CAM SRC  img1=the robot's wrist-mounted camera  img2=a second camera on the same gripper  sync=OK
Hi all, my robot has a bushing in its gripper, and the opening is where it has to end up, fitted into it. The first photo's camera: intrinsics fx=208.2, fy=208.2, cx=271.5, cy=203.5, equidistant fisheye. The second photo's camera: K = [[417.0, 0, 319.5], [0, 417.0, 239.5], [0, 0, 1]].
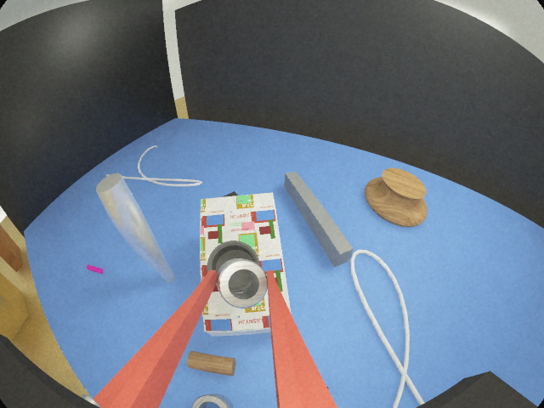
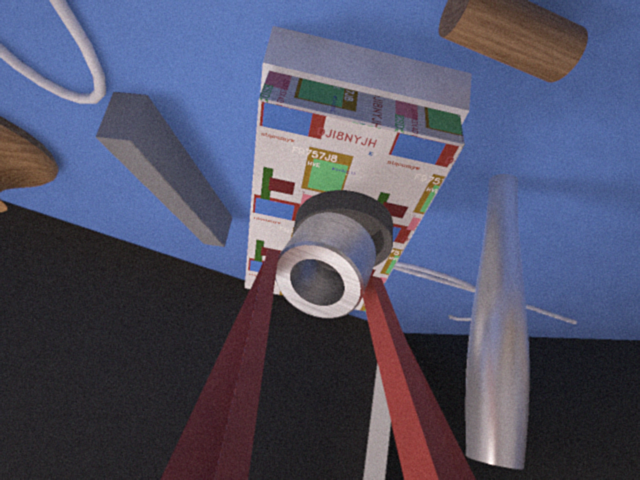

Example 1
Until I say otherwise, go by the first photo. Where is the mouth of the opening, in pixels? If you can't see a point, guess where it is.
[233, 265]
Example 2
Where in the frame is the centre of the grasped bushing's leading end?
[238, 280]
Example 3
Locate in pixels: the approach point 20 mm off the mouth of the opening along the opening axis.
[229, 260]
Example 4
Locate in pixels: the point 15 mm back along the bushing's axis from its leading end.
[241, 282]
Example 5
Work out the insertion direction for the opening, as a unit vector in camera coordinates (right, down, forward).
[-0.04, 0.47, 0.88]
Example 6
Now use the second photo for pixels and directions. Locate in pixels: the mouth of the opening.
[341, 243]
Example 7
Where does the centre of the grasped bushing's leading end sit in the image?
[334, 250]
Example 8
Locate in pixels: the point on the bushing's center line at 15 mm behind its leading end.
[323, 271]
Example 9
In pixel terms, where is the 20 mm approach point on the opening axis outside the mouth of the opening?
[338, 280]
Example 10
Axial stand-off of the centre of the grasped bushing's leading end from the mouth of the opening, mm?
16 mm
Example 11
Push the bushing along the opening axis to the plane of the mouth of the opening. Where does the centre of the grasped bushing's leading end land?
[337, 220]
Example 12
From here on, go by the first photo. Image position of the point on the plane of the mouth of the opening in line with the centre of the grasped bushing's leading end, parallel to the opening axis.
[240, 282]
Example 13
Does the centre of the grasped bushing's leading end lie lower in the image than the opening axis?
Yes
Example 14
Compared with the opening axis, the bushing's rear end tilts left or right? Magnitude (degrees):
Right, 17°
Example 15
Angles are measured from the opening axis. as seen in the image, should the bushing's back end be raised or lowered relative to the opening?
it should be raised.
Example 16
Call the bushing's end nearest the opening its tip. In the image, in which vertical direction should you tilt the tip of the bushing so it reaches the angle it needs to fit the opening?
Down
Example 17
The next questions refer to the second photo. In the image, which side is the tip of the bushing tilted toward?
Right
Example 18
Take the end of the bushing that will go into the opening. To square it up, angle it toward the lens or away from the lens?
Toward the lens
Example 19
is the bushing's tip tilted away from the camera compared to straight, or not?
yes
